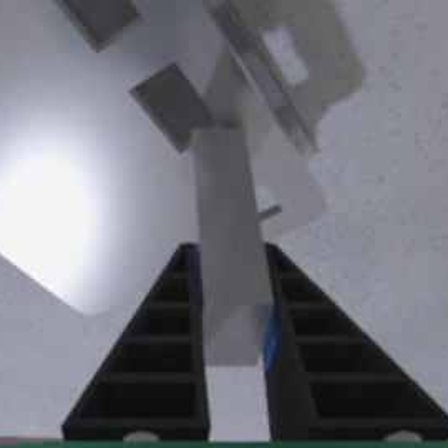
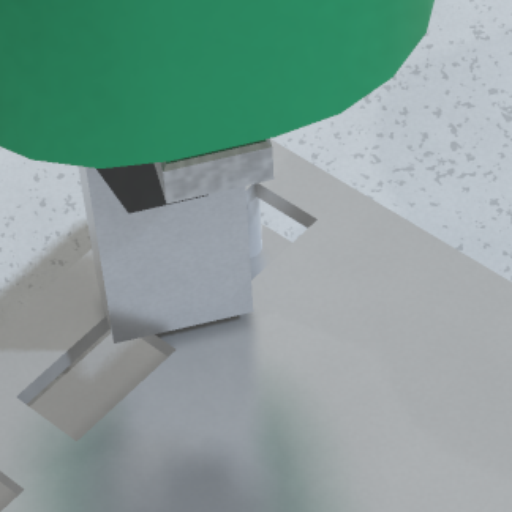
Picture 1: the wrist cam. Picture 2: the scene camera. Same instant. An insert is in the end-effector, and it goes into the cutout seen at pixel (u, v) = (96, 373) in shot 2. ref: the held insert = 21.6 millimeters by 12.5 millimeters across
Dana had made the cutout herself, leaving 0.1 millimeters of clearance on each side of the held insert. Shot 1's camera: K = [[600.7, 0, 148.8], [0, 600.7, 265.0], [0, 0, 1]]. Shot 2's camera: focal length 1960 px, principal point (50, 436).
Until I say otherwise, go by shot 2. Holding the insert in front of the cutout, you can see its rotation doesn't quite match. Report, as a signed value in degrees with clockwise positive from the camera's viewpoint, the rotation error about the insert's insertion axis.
+35 degrees
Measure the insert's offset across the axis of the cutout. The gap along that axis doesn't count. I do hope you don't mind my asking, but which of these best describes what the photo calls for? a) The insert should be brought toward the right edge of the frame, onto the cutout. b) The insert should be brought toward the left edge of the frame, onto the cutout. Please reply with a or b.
b
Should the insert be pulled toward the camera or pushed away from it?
pulled
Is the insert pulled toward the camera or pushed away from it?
pushed
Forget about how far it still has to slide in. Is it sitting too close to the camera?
No
